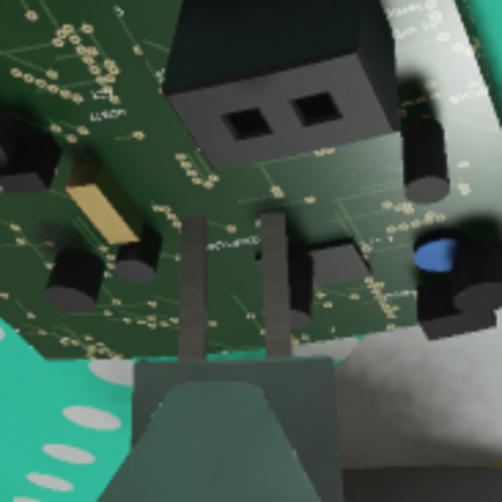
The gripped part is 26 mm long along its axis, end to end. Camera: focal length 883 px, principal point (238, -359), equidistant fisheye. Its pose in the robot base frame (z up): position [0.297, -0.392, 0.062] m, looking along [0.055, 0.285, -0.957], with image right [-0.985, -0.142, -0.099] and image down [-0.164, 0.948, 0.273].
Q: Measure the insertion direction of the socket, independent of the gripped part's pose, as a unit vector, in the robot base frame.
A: [0.00, 0.00, -1.00]
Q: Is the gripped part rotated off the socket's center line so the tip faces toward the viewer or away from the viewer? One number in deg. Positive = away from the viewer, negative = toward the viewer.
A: -16
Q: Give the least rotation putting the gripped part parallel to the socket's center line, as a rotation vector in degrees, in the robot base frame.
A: [15, 9, 0]
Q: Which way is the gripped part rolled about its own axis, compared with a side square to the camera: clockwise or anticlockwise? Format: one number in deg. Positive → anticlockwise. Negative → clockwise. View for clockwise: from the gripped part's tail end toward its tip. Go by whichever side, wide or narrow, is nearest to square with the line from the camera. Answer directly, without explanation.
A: 4
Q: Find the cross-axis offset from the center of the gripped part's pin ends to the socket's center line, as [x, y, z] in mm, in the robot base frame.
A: [-2.2, -2.8, 0.0]
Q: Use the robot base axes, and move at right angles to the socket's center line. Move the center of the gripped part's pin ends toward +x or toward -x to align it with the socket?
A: -x
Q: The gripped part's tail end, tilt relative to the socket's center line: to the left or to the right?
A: right
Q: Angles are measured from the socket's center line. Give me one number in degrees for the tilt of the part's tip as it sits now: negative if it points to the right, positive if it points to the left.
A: +8°
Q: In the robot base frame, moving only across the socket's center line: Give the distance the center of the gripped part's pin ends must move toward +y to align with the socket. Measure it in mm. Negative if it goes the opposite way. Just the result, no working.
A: -3
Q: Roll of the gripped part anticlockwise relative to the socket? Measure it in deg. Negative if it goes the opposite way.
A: -19
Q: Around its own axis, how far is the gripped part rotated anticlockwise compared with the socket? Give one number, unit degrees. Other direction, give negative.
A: -19
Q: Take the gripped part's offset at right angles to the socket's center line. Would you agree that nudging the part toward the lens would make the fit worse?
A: No
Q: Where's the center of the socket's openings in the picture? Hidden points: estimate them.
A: (281, 117)
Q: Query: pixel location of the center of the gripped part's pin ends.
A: (233, 218)
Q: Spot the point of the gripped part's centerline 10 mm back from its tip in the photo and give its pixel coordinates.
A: (236, 361)
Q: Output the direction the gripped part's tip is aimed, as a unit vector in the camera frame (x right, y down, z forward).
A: [-0.02, -0.53, 0.85]
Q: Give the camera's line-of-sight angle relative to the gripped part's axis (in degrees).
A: 69
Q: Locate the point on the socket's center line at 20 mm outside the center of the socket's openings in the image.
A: (256, 367)
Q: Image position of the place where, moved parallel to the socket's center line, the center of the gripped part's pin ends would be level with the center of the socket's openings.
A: (244, 137)
